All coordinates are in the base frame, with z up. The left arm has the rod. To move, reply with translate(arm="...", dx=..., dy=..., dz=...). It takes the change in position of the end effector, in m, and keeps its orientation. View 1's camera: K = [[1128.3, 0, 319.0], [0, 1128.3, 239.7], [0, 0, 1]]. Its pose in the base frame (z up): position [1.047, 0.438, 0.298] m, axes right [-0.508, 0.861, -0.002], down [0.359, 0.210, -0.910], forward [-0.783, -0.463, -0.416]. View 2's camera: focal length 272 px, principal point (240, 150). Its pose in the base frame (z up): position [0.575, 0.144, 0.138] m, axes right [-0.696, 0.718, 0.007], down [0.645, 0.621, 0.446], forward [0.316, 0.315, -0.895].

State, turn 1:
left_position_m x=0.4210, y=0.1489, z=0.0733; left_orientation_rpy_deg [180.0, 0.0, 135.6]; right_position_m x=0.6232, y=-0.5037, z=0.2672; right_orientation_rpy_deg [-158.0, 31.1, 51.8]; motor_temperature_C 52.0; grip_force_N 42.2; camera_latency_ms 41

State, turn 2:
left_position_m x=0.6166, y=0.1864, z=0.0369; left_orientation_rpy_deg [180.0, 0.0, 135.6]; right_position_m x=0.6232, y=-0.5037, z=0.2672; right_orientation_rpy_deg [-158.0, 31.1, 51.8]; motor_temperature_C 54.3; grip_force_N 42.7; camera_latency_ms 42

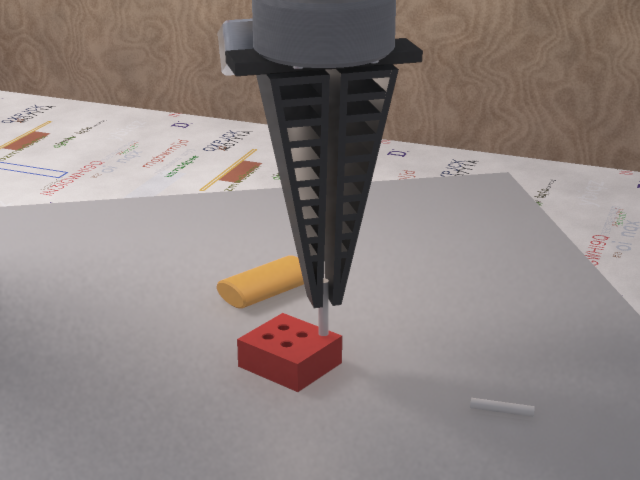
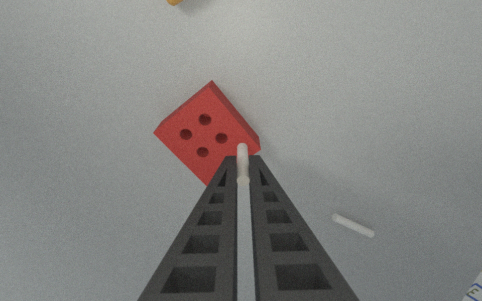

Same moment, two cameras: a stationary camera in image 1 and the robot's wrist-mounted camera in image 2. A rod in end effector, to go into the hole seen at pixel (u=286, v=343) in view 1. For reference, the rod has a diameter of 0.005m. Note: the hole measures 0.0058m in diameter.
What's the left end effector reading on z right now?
0.0369 m
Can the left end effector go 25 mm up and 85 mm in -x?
translate(arm="left", dx=-0.0850, dy=0.0000, dz=0.0250)
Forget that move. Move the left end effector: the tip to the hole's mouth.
translate(arm="left", dx=0.0163, dy=-0.0118, dz=-0.0013)
